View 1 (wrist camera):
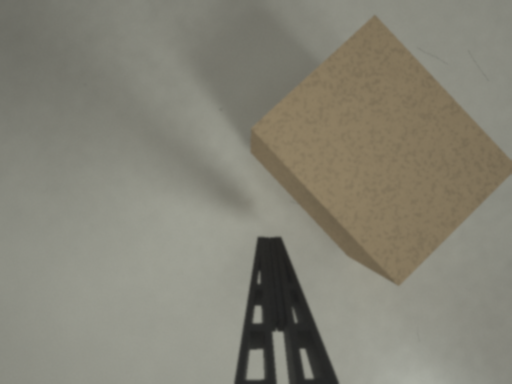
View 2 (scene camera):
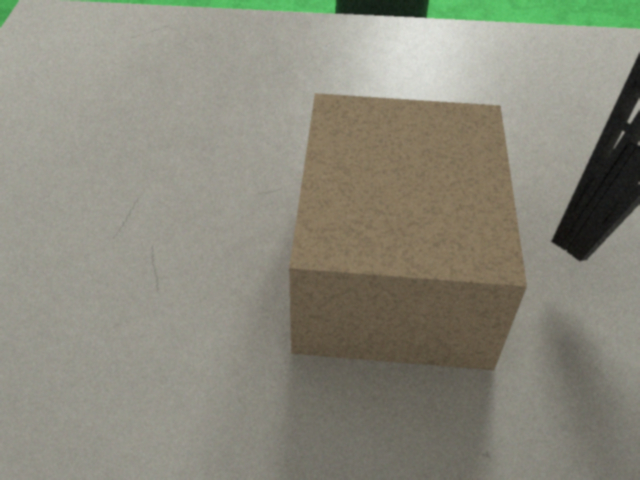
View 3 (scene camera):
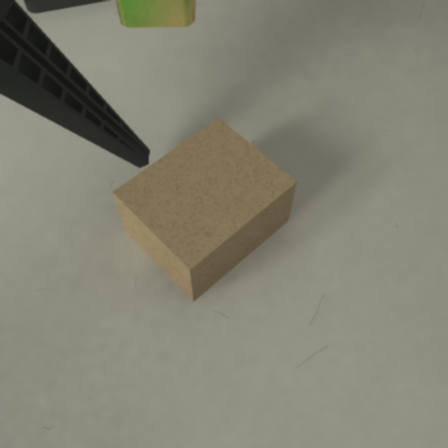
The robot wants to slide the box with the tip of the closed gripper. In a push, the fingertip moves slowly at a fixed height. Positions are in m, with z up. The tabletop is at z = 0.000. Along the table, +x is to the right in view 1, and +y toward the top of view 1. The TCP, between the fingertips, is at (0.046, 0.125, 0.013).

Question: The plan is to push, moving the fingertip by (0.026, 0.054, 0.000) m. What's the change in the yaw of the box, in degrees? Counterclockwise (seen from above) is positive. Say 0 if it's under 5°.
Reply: -31
